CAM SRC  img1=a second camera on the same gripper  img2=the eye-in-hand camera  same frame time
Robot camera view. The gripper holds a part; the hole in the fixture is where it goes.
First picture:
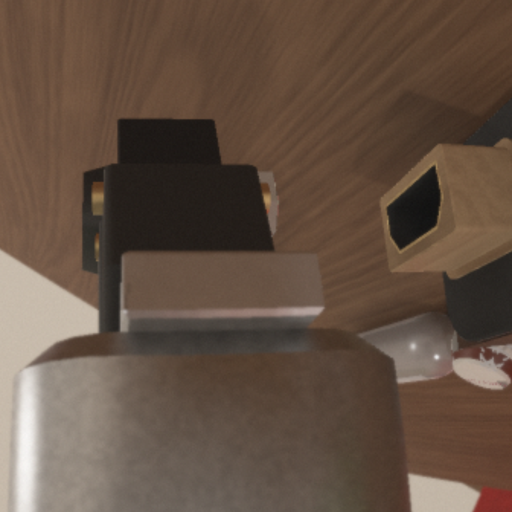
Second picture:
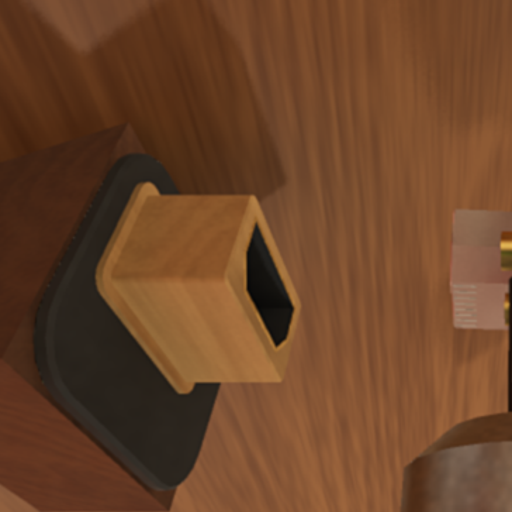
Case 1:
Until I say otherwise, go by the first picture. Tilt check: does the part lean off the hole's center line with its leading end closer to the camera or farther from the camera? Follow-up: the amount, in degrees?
3° farther
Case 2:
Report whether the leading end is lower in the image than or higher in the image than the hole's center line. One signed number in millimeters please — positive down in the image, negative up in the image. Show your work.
Leading end at (261, 226), hole at (413, 212)
Gap along the axis ≈ 33.0 mm
Pushed straight in, it lands at (402, 226)
Its miss has a component of 13.7 px down in the image
Scale that way ≈ 4.64 px/mm
Offset = 13.7 / 4.64 = 3.0 mm
Answer: +3.0
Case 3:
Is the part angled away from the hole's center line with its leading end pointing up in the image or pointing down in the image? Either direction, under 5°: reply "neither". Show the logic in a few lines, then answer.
Leading end at (261, 226)
30 mm back along its center line: (117, 224)
If it were straight, that would be at (117, 226)
The difference has a component of 2.1 px up in the image
At about 4.98 px/mm, that's 2.1 / 4.98 = 0.4 mm
Its tail end leans asin(0.4 / 30) = 1° that way, so its leading end points down in the image
Answer: neither
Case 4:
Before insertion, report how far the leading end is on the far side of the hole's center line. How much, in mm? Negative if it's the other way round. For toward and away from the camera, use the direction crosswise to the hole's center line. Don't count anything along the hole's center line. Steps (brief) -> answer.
The first picture: leading end at (261, 226), hole at (413, 212)
The second picture: leading end at (454, 277), hole at (269, 293)
Let g be the gap along the axis, d the offset away from the first picture's camera, and s the offset downward in the first picture
s ≈ 3.0 mm
In the first picture it looks 31.4 mm out along the axis: 0.88 g + 0.48 d - 0.01 s = 31.4
In the second picture it looks -2.8 mm across the axis (down is positive): -0.84 d + 0.55 s = -2.8
Solving: g = 32.8 mm, d = 5.3 mm
Answer: +5.3
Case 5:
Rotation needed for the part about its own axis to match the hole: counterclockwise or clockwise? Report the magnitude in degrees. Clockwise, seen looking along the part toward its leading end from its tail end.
10° clockwise
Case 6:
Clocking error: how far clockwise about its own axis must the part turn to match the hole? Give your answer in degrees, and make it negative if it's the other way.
+10
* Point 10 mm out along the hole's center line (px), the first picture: (372, 212)
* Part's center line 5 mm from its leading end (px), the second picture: (483, 278)
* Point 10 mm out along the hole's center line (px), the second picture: (326, 293)
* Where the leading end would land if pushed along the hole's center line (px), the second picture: (257, 277)
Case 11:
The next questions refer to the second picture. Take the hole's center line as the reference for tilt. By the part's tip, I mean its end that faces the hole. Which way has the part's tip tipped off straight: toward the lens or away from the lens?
Toward the lens, by 2°.
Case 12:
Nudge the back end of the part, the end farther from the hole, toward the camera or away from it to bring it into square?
Toward the camera
